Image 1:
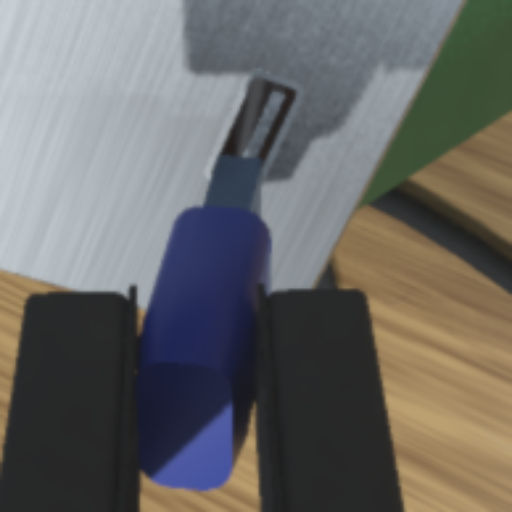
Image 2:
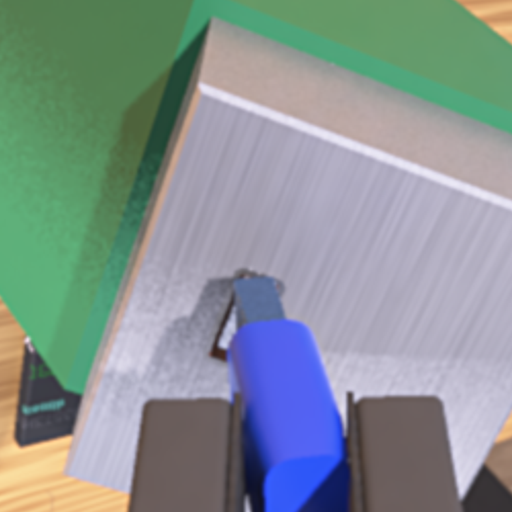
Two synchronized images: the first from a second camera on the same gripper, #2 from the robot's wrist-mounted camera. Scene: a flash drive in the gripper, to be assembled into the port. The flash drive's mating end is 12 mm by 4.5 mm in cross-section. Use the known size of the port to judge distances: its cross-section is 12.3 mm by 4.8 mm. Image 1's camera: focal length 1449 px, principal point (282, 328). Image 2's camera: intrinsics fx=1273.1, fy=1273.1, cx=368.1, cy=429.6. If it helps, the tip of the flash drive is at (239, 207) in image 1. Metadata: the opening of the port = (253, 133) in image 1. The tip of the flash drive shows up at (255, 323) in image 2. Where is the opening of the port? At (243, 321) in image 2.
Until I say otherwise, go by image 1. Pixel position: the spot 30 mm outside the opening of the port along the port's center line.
(274, 311)
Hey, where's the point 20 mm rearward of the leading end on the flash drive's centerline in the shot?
(209, 326)
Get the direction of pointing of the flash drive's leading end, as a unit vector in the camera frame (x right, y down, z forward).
[0.11, -0.60, 0.80]
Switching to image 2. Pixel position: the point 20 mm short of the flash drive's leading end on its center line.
(283, 426)
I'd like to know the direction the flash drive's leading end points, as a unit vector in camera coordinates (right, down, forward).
[-0.21, -0.58, 0.78]
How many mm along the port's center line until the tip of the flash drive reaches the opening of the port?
7.4 mm
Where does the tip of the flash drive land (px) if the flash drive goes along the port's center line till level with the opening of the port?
(257, 291)
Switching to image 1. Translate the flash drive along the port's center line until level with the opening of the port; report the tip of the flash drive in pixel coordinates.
(235, 168)
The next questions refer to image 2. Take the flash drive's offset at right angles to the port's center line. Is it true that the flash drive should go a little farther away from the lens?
Yes
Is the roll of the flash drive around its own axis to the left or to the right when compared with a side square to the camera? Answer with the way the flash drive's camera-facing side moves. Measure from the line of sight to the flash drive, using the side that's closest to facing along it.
Right
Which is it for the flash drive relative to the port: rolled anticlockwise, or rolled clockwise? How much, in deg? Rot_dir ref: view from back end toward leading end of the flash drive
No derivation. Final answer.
21° anticlockwise
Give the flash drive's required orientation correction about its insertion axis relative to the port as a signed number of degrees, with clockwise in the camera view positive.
21°
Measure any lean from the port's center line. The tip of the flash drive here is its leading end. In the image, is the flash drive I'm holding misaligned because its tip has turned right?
No
